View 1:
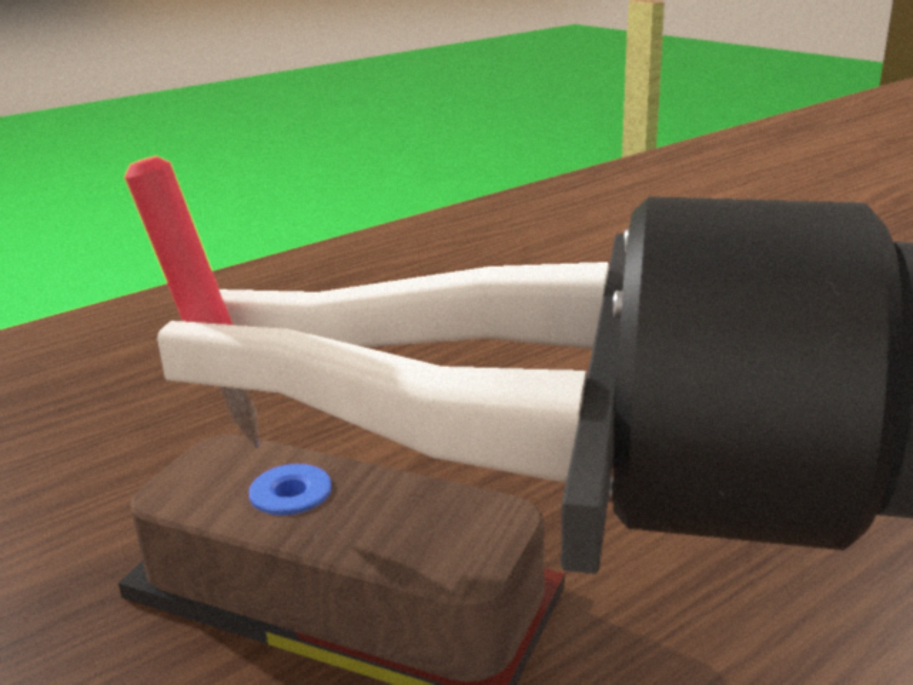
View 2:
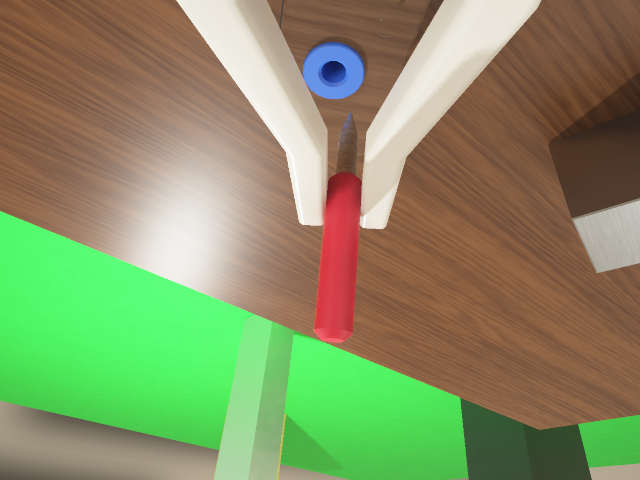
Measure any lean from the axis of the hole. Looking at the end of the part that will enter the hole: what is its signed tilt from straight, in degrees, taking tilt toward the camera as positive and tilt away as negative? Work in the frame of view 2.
14°
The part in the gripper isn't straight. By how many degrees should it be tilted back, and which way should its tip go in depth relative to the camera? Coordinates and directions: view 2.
14°, tip away from the camera
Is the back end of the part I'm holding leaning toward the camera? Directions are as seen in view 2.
No.
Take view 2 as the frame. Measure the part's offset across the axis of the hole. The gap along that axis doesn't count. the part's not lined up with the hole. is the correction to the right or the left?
to the left
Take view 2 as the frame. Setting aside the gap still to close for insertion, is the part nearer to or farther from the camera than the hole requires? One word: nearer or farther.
farther
